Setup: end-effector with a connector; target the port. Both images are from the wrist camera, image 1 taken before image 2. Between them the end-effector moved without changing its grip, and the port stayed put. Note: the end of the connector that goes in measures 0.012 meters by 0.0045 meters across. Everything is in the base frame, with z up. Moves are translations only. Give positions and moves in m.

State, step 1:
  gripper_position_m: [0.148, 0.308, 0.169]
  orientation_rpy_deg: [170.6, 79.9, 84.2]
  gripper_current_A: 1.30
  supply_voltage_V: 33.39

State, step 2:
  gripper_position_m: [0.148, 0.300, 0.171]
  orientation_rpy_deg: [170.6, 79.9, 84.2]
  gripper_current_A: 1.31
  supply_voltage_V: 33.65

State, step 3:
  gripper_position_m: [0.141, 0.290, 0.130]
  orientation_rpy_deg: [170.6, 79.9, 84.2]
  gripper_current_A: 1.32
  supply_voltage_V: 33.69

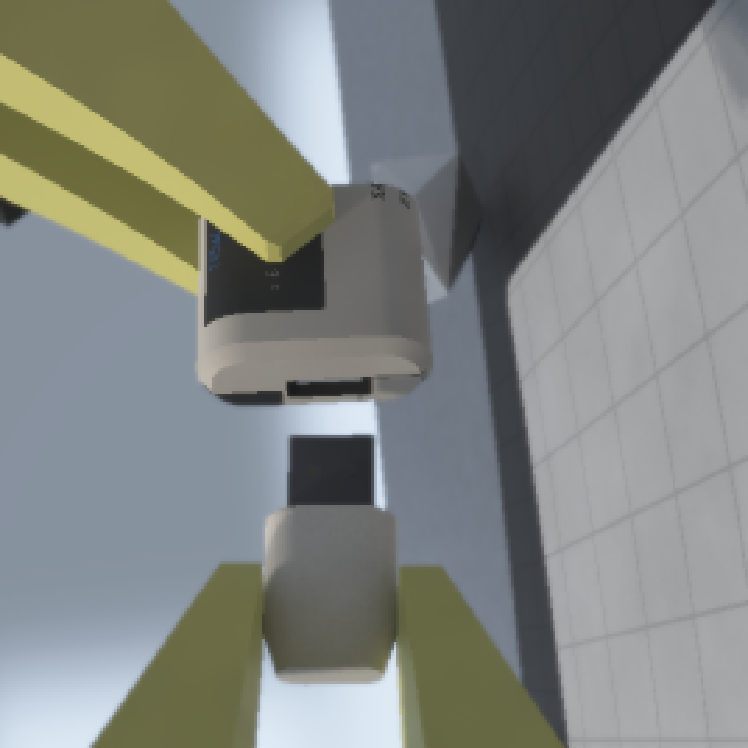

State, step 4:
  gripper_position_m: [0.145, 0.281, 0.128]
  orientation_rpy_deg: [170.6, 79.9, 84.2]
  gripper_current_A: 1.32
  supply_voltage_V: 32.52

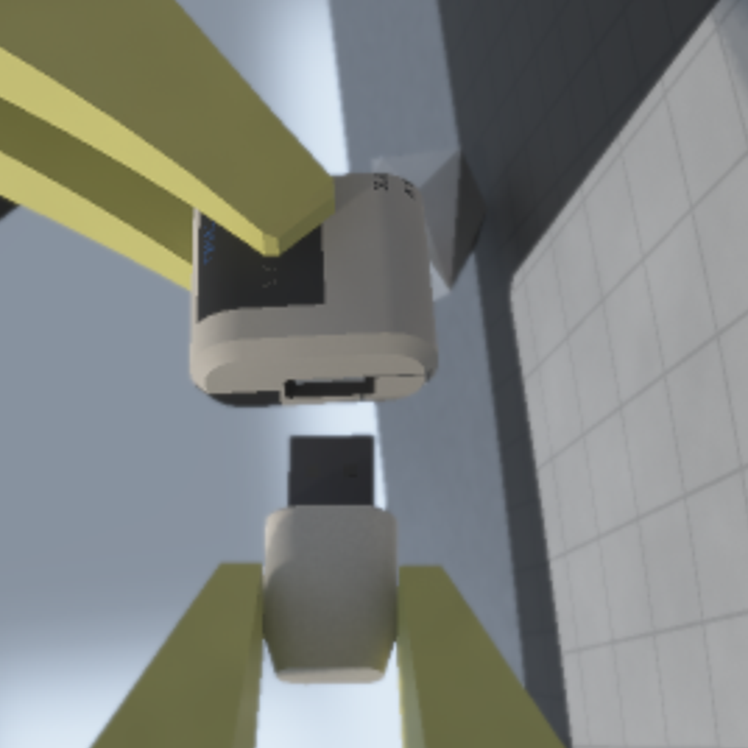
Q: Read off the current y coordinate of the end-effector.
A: 0.281 m
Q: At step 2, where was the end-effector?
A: [0.148, 0.300, 0.171]
